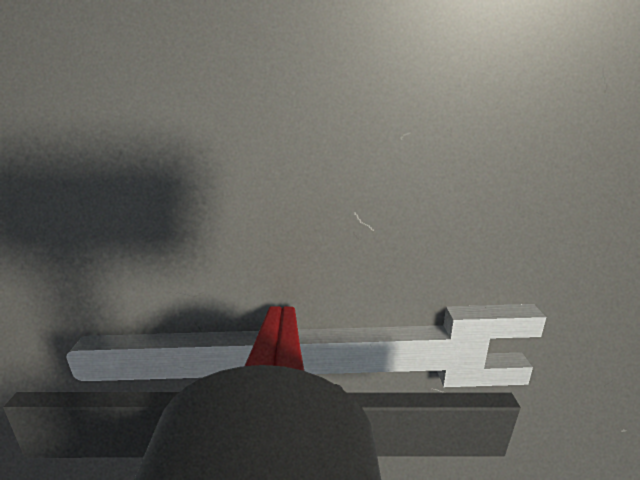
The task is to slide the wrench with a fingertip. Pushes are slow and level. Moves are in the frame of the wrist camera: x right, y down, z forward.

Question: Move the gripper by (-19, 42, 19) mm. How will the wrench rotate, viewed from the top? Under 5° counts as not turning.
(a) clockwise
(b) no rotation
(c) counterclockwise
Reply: c
